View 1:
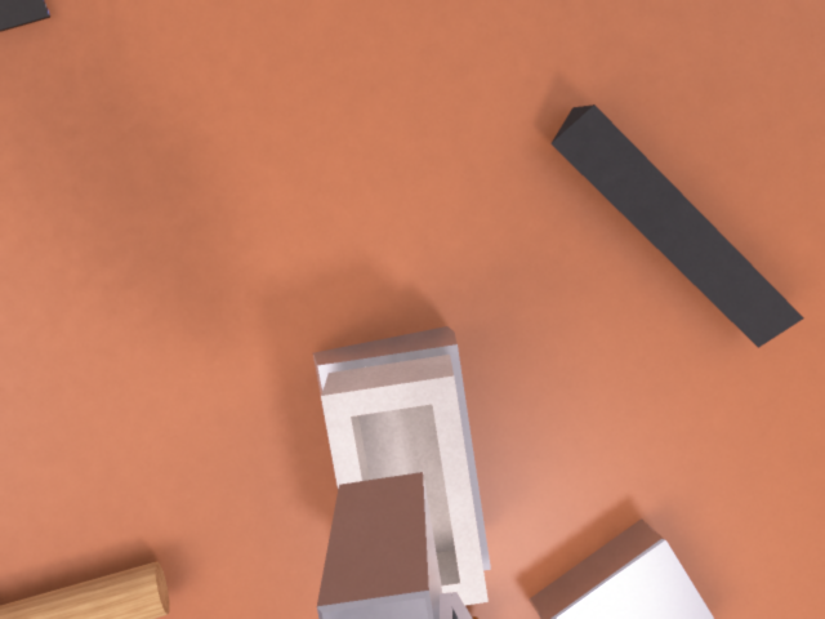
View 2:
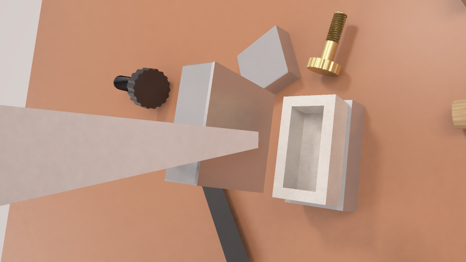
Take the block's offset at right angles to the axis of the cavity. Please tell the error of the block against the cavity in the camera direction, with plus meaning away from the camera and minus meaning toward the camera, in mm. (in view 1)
-5 mm
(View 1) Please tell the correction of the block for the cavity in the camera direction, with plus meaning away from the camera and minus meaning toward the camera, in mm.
+5 mm
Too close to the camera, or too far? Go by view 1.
Too close.
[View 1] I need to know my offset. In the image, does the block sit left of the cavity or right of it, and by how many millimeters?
Left of it, 1 mm
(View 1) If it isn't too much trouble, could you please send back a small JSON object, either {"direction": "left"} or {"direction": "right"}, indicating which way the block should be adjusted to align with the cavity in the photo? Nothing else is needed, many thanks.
{"direction": "right"}
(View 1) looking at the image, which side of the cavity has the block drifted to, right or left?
left
